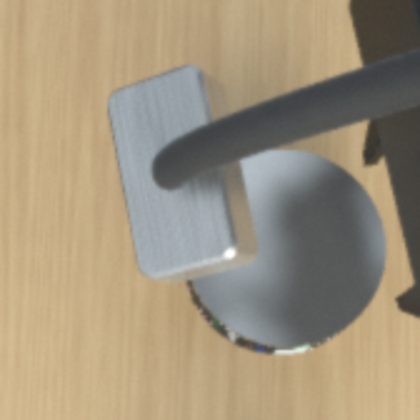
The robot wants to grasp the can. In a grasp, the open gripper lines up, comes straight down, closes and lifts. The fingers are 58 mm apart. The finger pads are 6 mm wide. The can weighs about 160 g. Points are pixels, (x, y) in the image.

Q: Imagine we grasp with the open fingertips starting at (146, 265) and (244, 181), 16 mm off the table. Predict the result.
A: A finger hits the can on the way in.
